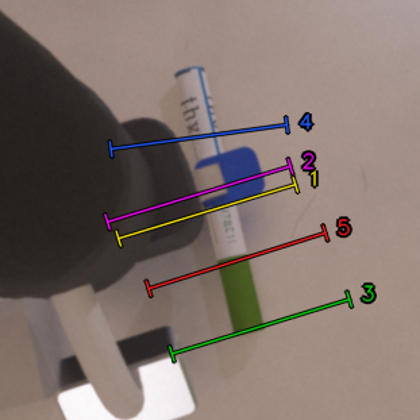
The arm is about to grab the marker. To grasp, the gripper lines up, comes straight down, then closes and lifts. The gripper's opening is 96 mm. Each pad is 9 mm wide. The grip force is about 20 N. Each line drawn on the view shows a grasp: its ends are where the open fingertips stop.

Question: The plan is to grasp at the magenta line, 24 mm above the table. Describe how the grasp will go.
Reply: The fingers miss it, and close on air.
